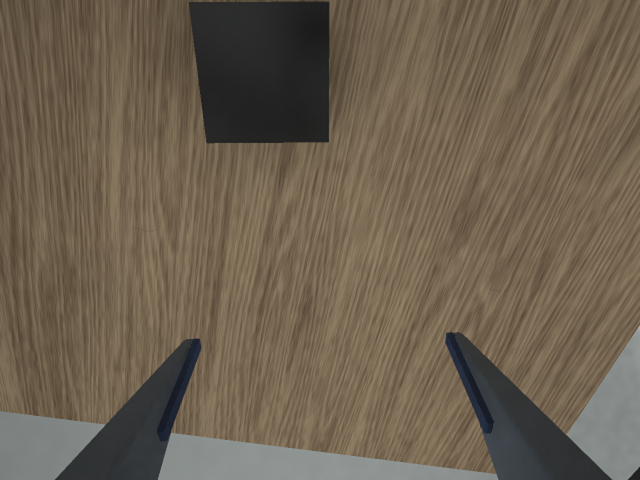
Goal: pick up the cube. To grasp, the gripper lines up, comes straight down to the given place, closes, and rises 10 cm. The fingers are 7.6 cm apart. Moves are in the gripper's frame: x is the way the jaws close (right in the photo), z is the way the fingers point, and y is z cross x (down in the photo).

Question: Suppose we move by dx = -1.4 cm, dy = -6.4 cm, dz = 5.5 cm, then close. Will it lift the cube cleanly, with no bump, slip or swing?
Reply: Yes.
